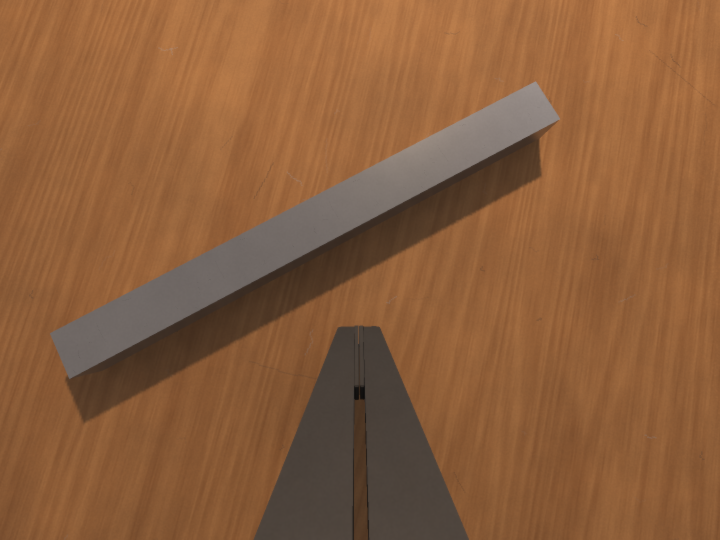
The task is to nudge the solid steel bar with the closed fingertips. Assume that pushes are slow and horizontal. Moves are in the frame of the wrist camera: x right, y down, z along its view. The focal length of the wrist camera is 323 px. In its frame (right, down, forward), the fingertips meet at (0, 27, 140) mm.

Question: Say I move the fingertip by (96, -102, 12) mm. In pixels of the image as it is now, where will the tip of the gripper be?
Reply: (562, 110)

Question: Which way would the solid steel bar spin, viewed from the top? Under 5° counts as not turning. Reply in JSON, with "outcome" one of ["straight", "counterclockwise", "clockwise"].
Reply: {"outcome": "straight"}

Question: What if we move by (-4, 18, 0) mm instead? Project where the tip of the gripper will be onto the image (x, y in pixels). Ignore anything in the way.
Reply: (348, 374)

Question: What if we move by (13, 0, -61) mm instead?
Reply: (411, 379)

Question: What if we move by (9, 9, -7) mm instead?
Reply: (381, 358)
